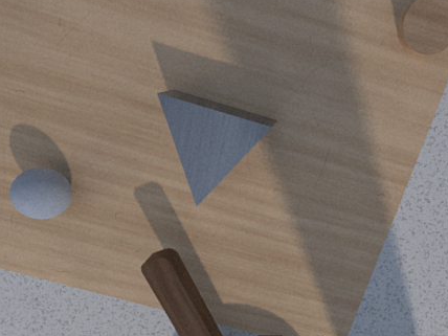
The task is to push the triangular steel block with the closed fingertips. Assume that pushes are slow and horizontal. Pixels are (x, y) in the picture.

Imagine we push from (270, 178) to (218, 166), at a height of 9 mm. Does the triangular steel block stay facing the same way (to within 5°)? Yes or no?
No
